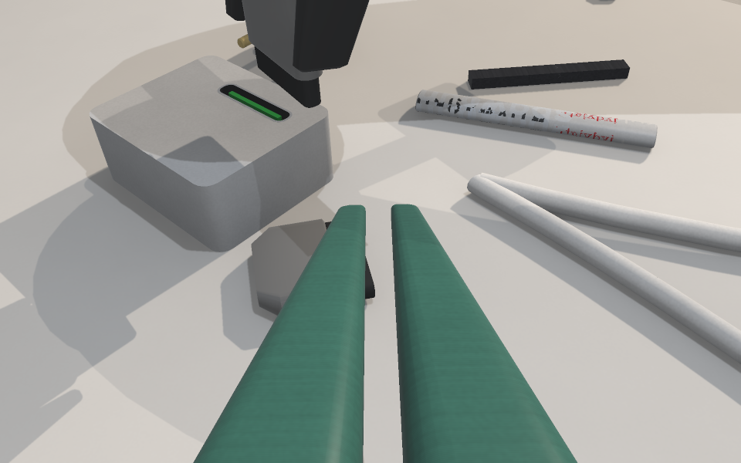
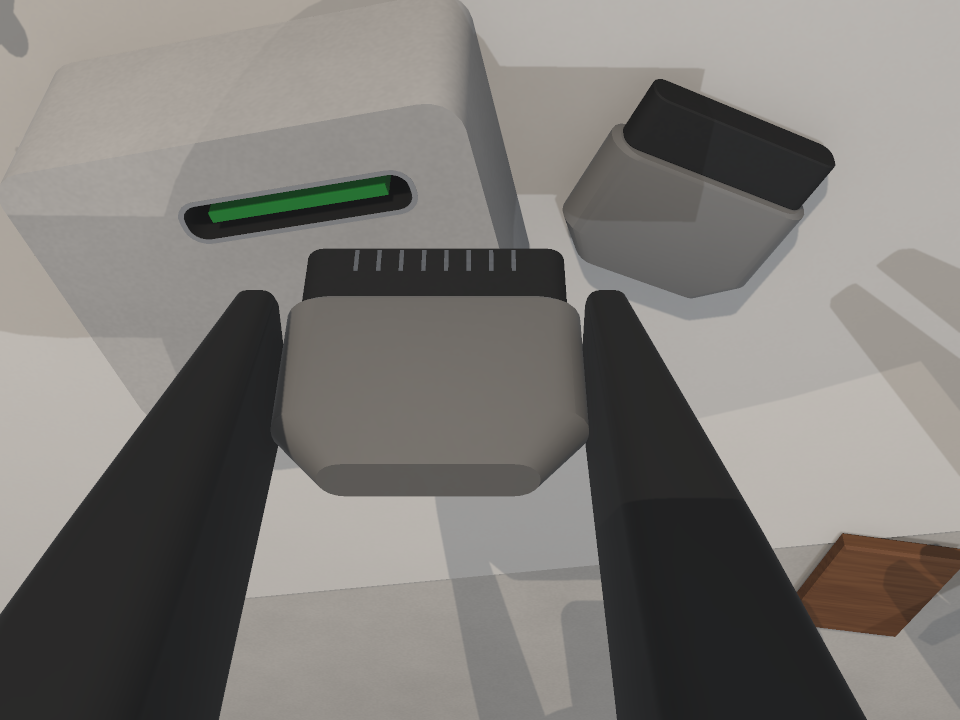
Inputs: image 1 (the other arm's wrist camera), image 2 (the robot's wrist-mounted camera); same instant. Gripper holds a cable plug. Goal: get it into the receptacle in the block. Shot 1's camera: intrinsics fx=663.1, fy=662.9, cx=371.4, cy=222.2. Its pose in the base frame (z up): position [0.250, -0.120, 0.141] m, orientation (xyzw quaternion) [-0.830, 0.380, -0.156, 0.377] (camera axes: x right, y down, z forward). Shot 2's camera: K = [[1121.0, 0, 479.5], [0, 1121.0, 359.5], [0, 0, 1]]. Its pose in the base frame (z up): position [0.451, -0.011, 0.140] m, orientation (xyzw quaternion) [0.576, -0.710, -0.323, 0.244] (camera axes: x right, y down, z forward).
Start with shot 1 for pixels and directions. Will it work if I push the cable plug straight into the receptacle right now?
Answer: Not yet. Roll the cable plug 13° anticlockwise, as seen from its rear end. Shift the cable plug 11 mm to the left and 16 mm further from the camera. Then slide it straight in.
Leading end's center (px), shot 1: [288, 83]
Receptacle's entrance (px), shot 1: [253, 102]
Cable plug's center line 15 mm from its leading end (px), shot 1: [282, 38]
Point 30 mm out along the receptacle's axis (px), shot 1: [239, 15]
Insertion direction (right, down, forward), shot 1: [0.03, 0.74, 0.67]
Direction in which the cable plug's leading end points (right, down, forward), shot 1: [0.03, 0.72, 0.69]
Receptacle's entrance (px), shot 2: [296, 208]
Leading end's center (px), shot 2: [436, 263]
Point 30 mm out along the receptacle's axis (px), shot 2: [261, 378]
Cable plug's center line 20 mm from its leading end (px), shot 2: [431, 391]
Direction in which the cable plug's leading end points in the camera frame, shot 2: [0.00, -0.75, 0.66]
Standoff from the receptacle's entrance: 14 mm
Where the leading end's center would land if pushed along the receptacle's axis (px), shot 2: [441, 189]
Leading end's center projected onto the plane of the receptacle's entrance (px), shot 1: [293, 123]
